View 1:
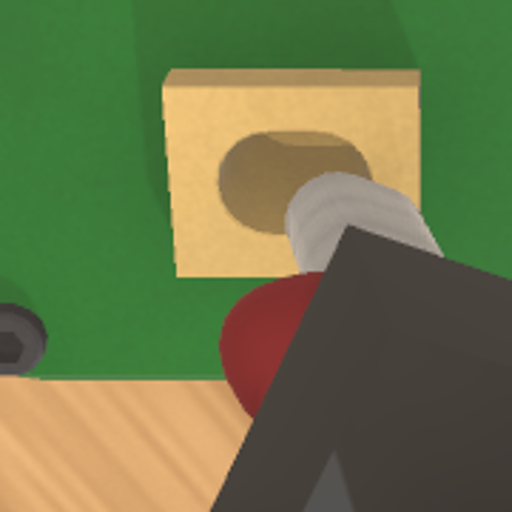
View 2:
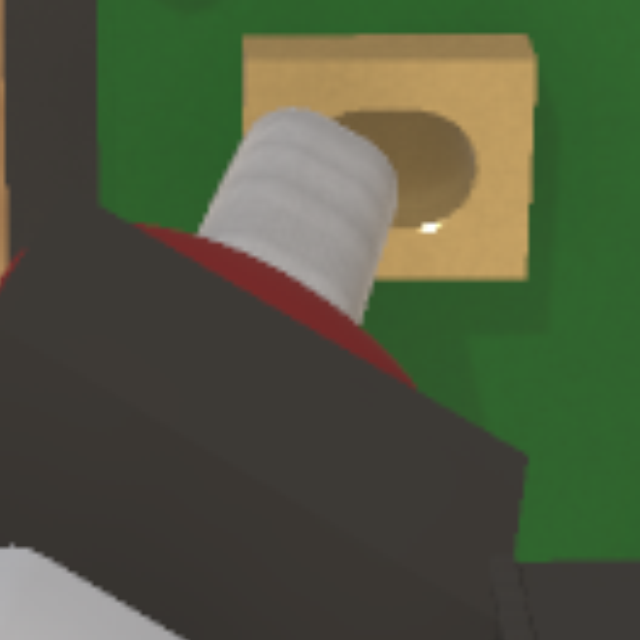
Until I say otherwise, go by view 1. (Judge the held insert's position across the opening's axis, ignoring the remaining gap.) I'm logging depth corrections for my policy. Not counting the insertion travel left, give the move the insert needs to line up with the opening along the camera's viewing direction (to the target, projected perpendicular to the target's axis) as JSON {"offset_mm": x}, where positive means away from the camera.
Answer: {"offset_mm": -0.8}
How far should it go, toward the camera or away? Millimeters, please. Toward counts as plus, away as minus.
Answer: +0.8 mm
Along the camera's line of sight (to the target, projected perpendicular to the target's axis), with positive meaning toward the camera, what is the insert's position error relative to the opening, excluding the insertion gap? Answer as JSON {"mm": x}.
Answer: {"mm": -0.8}
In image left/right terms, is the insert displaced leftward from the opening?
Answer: No
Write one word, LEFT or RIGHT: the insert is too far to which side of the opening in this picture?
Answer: RIGHT
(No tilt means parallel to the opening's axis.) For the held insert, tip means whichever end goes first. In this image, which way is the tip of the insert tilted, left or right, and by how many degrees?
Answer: Left, 13.9 degrees
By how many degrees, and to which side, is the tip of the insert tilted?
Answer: 13.9° to the left
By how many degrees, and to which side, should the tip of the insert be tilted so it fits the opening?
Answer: 13.9° to the right
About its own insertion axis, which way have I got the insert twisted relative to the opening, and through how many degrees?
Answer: Clockwise, through 26.2 degrees.
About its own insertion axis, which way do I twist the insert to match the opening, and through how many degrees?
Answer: Counterclockwise, through 26.2 degrees.
